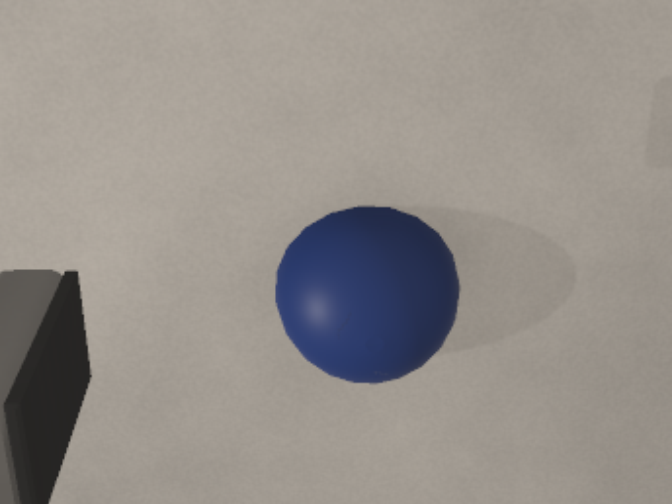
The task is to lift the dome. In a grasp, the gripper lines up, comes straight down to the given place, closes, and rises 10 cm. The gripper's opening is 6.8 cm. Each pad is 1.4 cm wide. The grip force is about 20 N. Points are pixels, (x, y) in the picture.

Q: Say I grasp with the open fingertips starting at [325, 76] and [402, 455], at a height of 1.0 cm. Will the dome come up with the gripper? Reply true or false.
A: false
